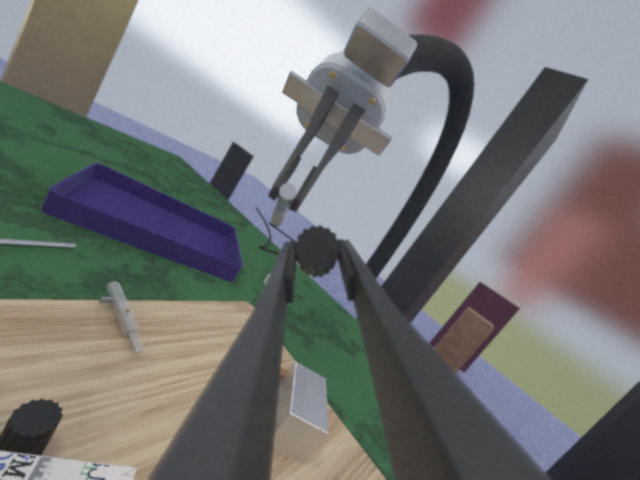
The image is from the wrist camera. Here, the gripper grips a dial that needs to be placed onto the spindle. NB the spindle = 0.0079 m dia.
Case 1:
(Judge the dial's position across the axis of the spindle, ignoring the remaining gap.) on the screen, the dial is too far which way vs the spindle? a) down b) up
a

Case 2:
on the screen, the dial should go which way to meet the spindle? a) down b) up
b

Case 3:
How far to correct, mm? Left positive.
12.5 mm

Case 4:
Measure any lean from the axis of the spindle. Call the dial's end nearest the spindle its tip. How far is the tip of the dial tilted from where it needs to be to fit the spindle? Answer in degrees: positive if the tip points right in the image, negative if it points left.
+10°

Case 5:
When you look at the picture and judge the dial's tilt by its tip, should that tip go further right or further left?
The tip should go further left.

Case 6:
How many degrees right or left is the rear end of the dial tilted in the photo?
10° left.

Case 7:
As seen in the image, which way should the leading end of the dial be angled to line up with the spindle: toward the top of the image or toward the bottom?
top
